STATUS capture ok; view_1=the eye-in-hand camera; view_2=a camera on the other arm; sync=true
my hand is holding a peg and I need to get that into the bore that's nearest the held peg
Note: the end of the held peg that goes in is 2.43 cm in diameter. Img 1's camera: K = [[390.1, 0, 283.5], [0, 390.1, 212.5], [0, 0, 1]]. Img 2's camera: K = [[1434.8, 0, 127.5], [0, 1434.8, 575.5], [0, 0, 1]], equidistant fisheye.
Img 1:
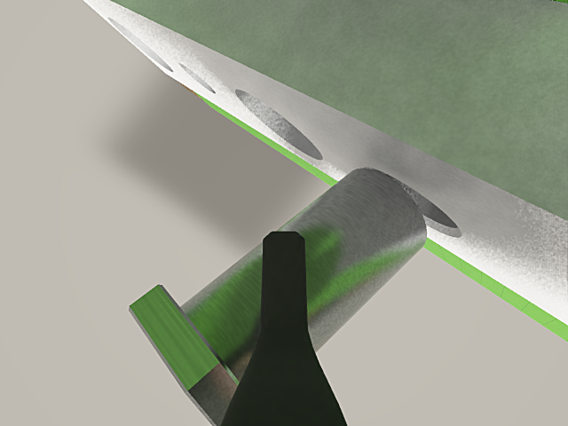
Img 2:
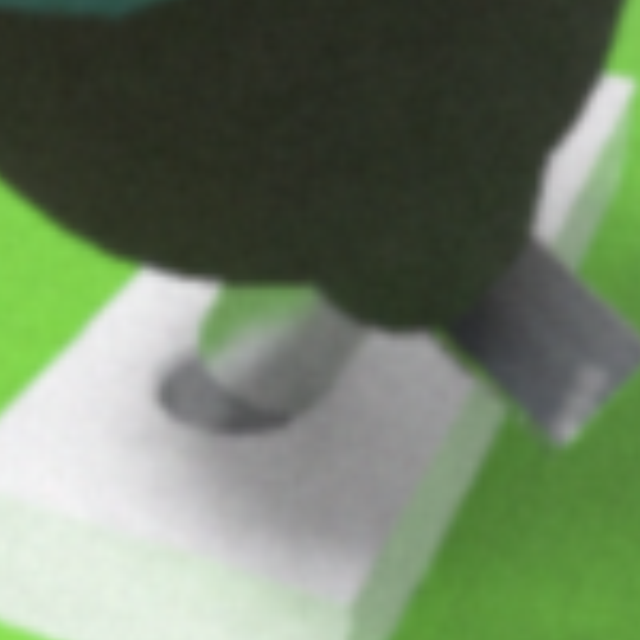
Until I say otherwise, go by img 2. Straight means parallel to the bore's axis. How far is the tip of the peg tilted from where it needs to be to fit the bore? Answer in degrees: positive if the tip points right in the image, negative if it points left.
-23.6°
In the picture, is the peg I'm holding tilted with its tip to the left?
Yes
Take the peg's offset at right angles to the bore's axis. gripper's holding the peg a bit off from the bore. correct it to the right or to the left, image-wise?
to the left
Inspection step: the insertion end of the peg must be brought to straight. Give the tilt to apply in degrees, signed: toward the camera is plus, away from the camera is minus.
11.5°
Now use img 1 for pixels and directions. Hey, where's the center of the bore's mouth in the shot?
(409, 202)
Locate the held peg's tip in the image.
(382, 211)
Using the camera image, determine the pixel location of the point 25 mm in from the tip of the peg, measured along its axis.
(306, 278)
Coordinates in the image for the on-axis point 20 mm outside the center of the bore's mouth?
(359, 267)
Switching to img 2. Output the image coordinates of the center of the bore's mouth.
(233, 385)
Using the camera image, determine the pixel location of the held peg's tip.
(264, 355)
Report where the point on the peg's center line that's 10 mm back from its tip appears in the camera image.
(291, 316)
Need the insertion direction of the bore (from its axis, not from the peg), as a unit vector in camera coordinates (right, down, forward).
[0.02, 0.73, 0.68]
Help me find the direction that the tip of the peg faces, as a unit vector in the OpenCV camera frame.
[-0.36, 0.52, 0.78]
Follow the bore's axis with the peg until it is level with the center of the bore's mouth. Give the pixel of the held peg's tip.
(263, 385)
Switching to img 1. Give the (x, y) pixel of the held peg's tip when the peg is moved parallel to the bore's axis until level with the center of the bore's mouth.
(398, 191)
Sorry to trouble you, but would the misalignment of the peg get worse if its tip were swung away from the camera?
Yes
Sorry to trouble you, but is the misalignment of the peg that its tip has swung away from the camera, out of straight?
Yes
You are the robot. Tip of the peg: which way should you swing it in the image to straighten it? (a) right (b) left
b
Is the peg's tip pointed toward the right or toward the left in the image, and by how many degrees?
Toward the right, 9.0°
